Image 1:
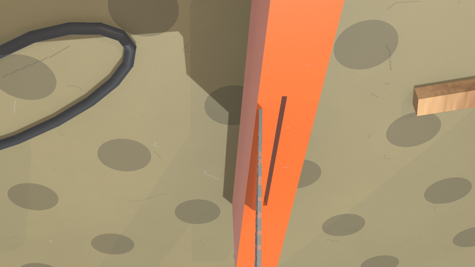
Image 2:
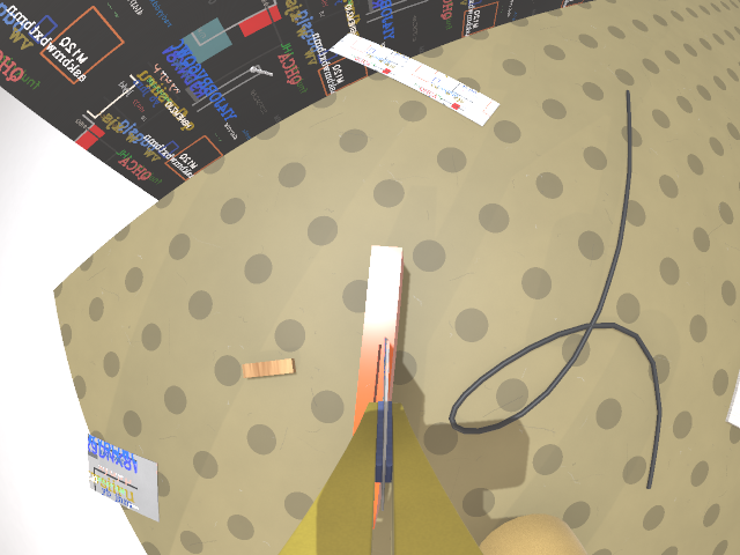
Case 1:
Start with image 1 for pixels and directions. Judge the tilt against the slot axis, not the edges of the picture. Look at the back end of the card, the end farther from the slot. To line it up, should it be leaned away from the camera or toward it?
Away

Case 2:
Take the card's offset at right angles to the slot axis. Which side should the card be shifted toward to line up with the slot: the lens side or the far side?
the lens side

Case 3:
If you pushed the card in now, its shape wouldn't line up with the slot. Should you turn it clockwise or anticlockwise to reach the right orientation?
Turn it clockwise.

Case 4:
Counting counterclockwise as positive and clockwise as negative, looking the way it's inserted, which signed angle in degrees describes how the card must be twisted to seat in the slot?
-4°

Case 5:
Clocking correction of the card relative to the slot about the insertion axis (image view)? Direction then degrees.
CW 4 deg

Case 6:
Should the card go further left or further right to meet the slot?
right

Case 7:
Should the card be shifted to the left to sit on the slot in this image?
No

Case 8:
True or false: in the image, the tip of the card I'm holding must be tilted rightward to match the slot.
False

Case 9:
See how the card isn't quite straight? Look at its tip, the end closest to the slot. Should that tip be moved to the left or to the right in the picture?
Left
